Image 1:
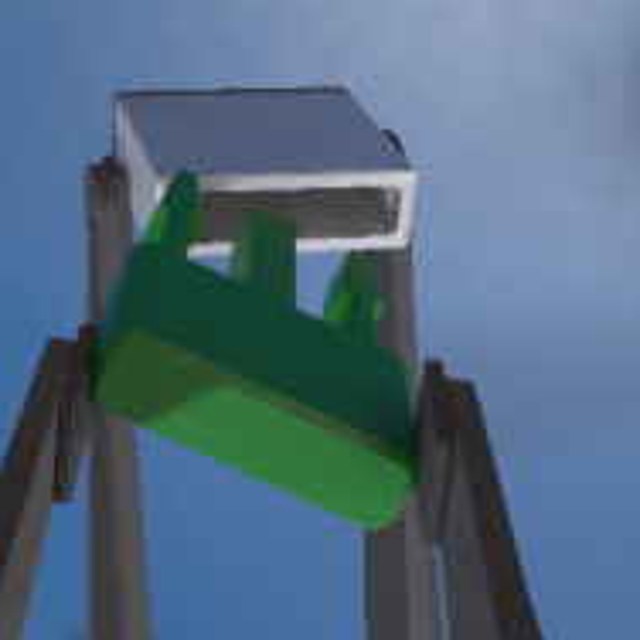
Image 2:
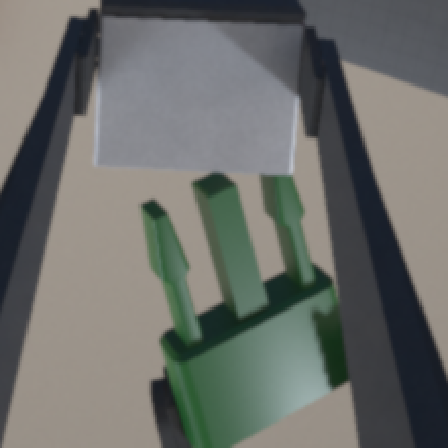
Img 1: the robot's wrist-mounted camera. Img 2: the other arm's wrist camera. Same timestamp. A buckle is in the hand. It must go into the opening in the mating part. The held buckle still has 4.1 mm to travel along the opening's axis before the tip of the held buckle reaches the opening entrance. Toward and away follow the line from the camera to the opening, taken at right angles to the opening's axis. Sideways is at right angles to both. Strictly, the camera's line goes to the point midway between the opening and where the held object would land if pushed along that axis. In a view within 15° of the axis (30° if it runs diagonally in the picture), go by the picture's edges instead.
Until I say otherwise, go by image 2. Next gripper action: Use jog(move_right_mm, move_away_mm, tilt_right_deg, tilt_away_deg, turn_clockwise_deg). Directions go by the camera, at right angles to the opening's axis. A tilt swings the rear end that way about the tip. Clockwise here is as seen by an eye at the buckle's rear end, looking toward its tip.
jog(-4.2, -0.1, -17, -5, -21)
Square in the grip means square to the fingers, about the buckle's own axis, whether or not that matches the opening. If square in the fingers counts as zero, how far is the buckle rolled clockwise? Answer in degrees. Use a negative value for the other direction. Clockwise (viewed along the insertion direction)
21
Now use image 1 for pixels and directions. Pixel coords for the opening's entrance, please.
x=287, y=214
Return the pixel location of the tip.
x=263, y=234
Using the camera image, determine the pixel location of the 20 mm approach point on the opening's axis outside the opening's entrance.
x=335, y=291
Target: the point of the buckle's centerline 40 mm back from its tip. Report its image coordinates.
x=255, y=395
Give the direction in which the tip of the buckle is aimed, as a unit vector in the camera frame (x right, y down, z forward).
[0.08, -0.36, 0.93]
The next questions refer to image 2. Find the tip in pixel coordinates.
x=213, y=181
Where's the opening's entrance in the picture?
x=190, y=157
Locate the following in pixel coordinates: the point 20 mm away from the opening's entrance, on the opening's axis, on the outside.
x=184, y=261
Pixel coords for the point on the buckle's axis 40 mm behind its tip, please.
x=263, y=371
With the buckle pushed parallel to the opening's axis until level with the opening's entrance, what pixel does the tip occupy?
x=214, y=159
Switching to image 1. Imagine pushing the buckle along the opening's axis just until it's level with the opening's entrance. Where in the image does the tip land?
x=255, y=219
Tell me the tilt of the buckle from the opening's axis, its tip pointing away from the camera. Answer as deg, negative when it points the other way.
12
